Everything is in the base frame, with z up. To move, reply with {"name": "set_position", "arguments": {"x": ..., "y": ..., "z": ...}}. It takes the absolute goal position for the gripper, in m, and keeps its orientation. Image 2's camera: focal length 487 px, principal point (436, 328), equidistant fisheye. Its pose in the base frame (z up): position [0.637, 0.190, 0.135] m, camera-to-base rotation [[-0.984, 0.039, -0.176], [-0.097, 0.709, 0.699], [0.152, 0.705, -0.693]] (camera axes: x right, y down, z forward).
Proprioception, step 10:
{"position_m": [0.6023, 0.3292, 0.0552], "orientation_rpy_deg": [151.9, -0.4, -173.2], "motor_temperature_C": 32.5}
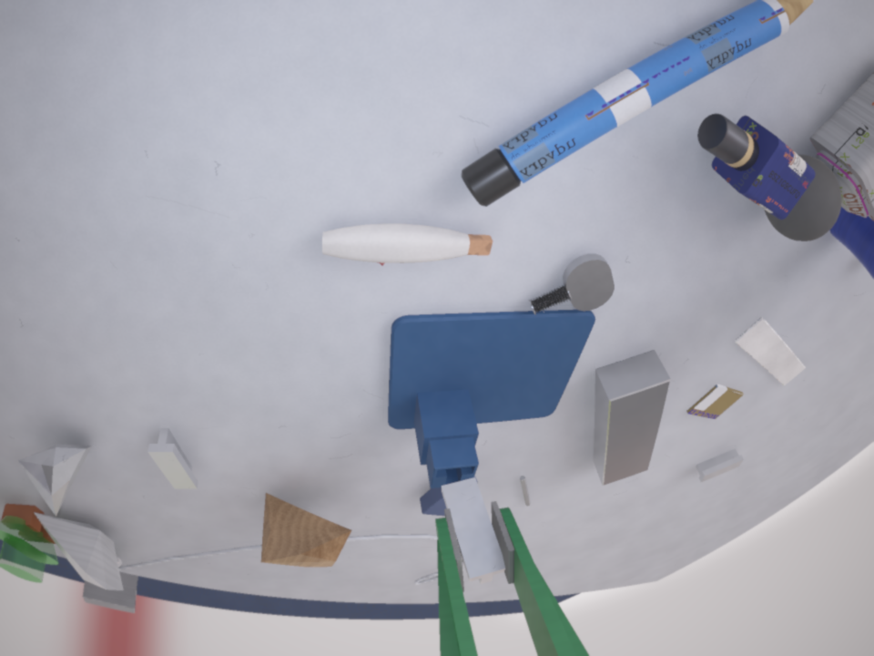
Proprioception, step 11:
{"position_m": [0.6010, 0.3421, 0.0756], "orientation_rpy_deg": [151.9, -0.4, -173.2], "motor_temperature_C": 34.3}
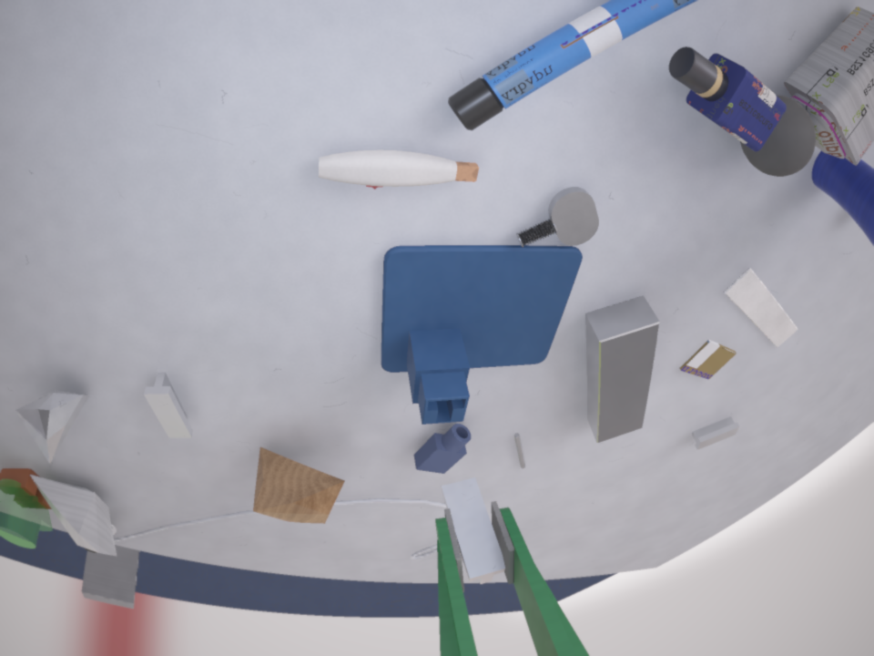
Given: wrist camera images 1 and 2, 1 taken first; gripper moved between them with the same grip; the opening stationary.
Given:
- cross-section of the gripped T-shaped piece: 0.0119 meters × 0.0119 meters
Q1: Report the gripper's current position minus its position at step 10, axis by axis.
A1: [-0.0013, 0.0129, 0.0204]
